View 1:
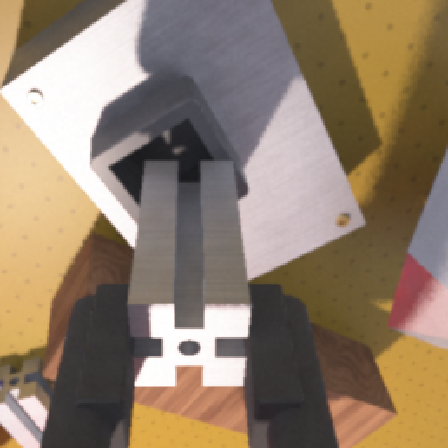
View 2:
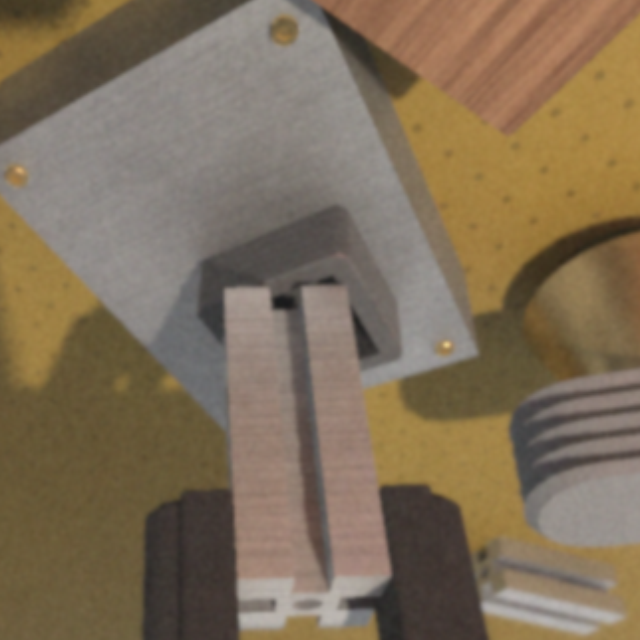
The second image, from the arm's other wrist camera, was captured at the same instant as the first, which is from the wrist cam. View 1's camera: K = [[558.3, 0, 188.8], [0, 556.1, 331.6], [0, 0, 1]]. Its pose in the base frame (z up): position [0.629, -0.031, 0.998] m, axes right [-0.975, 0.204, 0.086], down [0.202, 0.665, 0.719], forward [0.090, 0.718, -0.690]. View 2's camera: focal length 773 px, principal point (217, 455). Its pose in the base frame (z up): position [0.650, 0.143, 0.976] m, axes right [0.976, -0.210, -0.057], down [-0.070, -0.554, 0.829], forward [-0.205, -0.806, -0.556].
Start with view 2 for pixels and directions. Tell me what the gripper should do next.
Tilt the held profile's tail end 5 degrees left and 3 degrees toward the camera, pivoting on its tip. Turn it 30 degrees counterclockwise, as seen from its tail end. Shift the held profile 0.36 cm right and 0.47 cm away from the camera. Then guide it straight in.
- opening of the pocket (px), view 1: (171, 178)
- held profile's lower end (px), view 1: (189, 199)
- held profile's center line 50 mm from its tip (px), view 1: (189, 345)
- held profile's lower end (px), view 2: (281, 326)
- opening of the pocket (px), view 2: (301, 335)
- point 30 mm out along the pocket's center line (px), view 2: (302, 476)
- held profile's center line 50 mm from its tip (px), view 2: (306, 599)
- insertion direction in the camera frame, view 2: [0.06, -0.83, 0.56]
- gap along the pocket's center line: 0.22 cm
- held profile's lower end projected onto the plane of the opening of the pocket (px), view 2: (281, 317)
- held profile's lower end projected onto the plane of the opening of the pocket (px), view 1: (188, 194)
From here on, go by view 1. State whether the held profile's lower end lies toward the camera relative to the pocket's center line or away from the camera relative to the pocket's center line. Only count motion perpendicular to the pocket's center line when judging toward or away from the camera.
away
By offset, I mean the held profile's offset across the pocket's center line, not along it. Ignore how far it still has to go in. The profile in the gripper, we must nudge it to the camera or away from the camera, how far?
To the camera, 4.8 mm.
